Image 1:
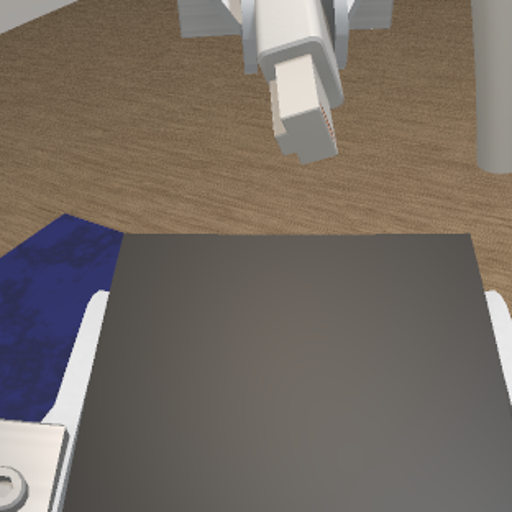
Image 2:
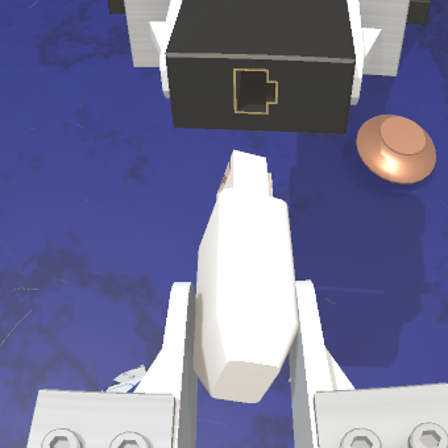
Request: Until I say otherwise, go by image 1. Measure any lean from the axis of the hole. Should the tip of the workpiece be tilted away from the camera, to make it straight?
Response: No
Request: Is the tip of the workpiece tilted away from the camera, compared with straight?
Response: Yes
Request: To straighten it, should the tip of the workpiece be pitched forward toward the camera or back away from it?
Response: The tip should be pitched forward toward the camera.
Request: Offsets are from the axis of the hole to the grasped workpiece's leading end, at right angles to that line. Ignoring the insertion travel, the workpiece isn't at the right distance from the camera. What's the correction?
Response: Move it farther from the camera.
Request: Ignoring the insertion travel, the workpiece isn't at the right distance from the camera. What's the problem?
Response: It's too close to the camera.
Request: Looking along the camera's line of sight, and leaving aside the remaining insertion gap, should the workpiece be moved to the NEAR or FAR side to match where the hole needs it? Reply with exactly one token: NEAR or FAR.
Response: FAR
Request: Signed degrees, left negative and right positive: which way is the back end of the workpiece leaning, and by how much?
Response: -5°
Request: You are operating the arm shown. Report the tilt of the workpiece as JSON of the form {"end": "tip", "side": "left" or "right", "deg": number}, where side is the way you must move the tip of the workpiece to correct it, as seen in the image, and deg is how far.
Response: {"end": "tip", "side": "left", "deg": 5}
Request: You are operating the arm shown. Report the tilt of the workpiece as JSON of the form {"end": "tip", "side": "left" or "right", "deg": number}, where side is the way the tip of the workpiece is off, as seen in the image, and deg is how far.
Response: {"end": "tip", "side": "right", "deg": 5}
